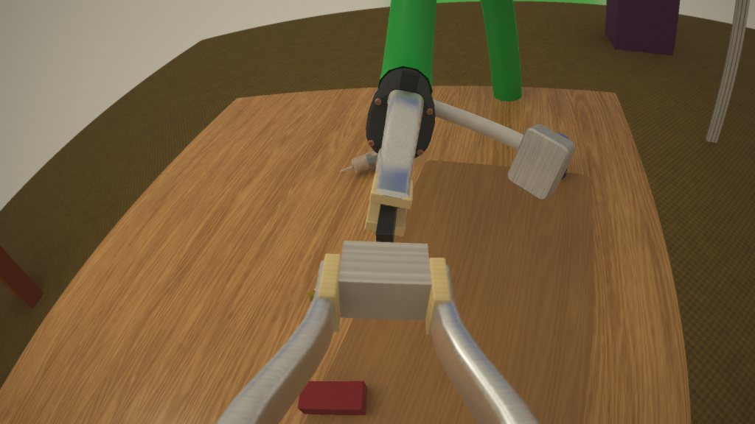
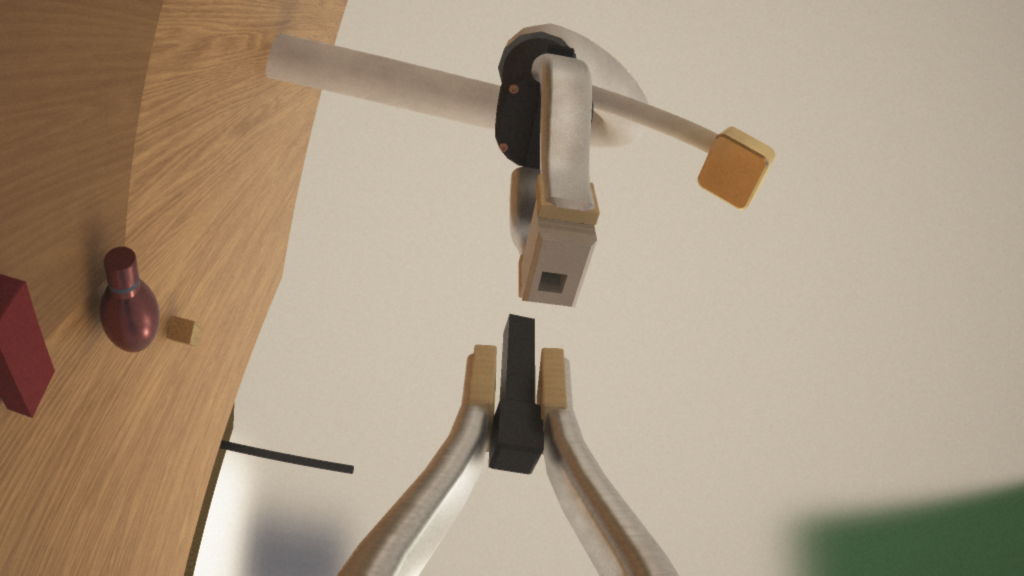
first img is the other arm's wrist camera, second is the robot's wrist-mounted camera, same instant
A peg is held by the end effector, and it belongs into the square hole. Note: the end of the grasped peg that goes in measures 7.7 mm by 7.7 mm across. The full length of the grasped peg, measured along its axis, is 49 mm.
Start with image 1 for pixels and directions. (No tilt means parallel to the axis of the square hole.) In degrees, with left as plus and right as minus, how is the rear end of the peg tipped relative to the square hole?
-4°
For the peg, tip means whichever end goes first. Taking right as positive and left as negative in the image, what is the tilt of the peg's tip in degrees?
-4°
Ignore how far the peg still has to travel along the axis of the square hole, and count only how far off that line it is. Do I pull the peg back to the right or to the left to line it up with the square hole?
left
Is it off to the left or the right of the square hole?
right
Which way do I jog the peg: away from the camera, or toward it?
toward
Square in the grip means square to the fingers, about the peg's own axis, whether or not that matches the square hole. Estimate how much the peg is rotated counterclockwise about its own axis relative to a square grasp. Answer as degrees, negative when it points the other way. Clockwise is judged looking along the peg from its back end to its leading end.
-12
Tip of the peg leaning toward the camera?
Yes
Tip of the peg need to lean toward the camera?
No
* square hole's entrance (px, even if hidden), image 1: [375, 259]
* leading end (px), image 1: [384, 240]
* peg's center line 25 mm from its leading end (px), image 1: [388, 209]
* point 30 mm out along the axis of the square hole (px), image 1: [377, 213]
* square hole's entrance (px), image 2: [552, 282]
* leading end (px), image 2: [518, 324]
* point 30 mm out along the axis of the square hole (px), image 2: [556, 348]
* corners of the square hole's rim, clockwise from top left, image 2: [542, 271], [567, 274], [561, 293], [537, 290]
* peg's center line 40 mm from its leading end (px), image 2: [516, 431]
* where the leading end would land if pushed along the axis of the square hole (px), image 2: [518, 269]
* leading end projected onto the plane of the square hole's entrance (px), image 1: [383, 281]
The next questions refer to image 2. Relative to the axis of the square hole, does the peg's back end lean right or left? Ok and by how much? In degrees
left, 1°
